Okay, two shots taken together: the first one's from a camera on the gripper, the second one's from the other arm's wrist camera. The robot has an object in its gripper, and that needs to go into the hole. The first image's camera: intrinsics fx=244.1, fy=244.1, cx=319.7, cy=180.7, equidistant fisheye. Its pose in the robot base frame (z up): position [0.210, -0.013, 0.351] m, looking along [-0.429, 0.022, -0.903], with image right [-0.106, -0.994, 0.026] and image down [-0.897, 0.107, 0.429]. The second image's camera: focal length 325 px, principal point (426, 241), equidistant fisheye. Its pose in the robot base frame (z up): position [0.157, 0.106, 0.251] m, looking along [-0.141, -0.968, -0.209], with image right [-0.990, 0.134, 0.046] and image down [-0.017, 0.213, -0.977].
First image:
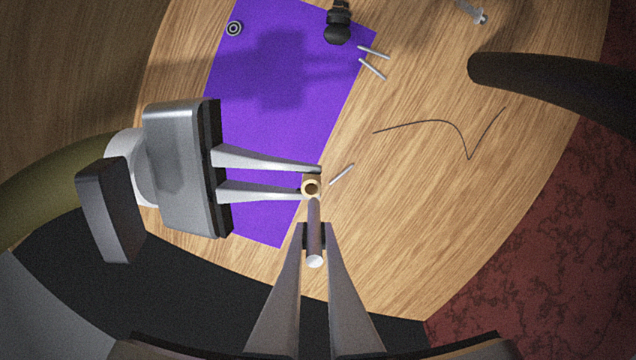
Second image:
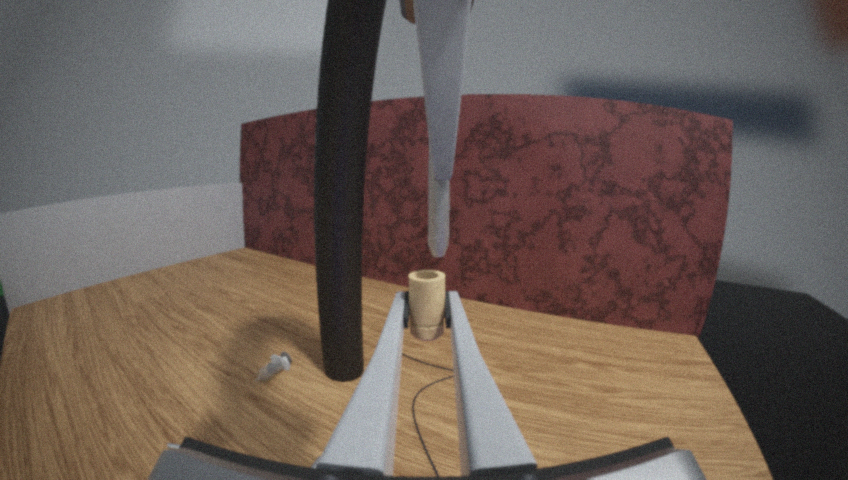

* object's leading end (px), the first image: (313, 199)
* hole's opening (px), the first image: (311, 189)
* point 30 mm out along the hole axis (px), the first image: (310, 213)
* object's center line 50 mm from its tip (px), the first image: (314, 252)
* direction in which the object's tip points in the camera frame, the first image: [-0.03, -0.39, 0.92]
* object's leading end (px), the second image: (438, 255)
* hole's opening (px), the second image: (426, 275)
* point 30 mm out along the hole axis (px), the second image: (426, 190)
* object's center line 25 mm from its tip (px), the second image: (439, 184)
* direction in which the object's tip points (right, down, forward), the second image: [-0.01, 0.98, 0.21]
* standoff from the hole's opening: 7.0 mm
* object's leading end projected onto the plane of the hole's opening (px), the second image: (438, 273)
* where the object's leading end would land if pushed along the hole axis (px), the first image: (313, 194)

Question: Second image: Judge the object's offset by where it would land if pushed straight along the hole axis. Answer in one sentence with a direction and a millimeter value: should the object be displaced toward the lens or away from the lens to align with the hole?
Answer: It should be displaced 1.8 mm toward the lens.
